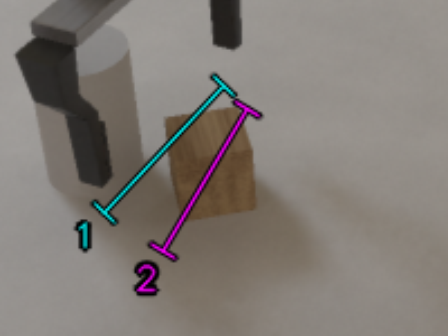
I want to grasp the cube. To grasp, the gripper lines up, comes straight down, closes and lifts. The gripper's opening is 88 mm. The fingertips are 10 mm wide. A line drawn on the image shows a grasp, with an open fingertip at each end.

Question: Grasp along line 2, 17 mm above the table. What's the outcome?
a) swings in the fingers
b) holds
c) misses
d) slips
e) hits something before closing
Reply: b
